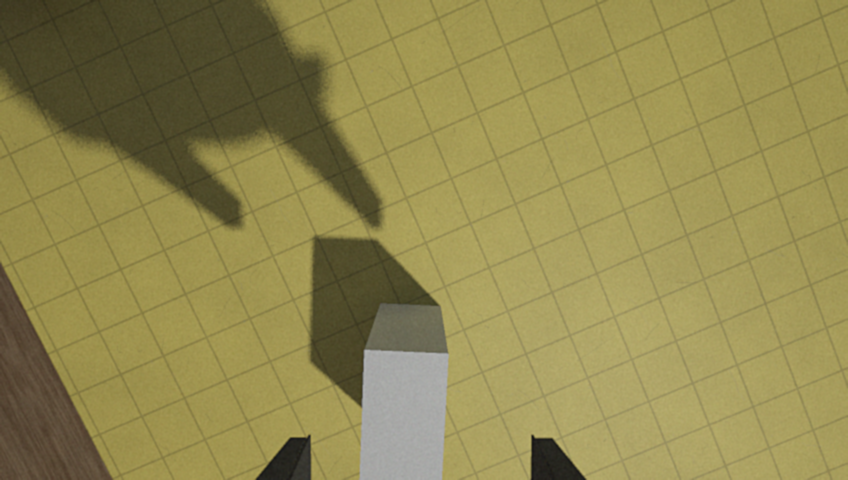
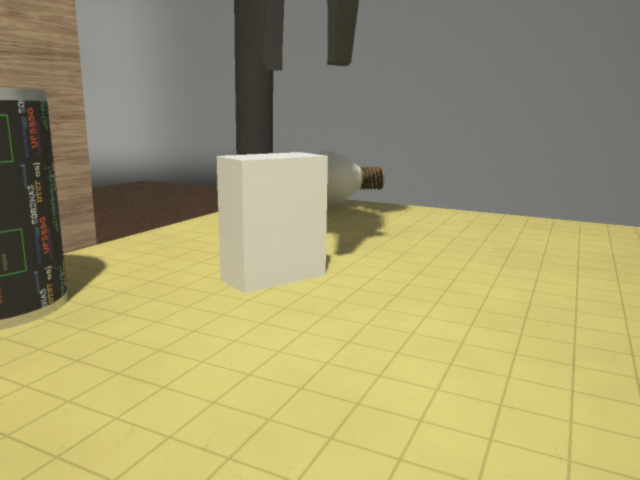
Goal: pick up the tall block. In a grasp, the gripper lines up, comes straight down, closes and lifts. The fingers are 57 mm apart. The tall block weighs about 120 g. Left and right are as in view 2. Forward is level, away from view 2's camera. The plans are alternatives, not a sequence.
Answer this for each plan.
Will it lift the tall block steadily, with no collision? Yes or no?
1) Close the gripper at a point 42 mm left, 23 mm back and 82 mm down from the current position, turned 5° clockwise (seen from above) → Yes
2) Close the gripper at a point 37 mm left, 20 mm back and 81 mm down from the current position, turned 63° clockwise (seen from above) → No
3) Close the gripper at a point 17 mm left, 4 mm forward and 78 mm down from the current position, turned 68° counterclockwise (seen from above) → No
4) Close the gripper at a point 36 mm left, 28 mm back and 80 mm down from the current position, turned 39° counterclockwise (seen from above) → No
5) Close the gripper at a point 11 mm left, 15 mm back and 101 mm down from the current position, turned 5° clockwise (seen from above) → Yes
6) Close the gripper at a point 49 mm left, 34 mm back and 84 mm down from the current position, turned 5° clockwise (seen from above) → No
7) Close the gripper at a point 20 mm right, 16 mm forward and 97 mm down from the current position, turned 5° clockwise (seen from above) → No
